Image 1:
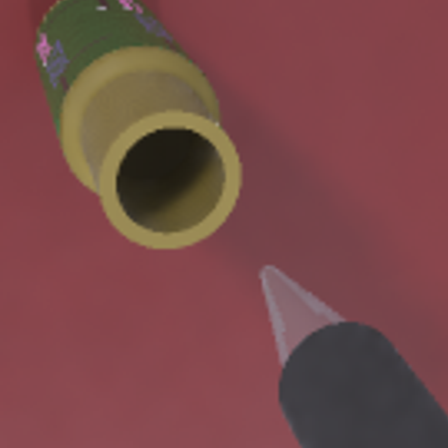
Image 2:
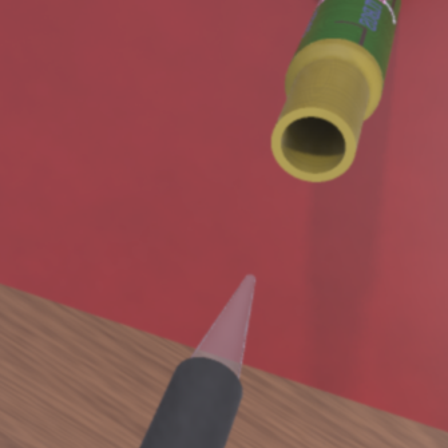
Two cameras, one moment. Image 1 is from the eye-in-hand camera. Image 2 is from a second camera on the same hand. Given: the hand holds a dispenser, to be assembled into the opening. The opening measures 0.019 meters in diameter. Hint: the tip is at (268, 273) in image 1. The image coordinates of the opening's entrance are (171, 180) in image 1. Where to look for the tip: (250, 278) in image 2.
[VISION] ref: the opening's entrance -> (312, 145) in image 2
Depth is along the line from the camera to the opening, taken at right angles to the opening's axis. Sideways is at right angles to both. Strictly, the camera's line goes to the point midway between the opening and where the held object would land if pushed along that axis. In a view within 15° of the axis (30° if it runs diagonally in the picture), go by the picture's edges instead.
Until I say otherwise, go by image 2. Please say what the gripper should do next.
Move the dispenser 3.8 mm right and 4.1 mm closer to the camera. Then slide it straight in.
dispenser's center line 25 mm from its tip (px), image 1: (314, 343)
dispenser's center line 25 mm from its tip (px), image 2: (223, 346)
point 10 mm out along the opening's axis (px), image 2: (307, 162)
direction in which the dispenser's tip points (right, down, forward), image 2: [0.34, -0.49, 0.80]
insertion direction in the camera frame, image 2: [0.33, -0.51, 0.80]
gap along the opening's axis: 62.6 mm
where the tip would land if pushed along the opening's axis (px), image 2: (296, 152)
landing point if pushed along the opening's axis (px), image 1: (196, 159)

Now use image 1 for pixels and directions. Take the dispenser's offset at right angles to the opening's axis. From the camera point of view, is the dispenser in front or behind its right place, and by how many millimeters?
In front, 0.9 mm

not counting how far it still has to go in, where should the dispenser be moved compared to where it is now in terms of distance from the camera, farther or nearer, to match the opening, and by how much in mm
farther, 0.9 mm
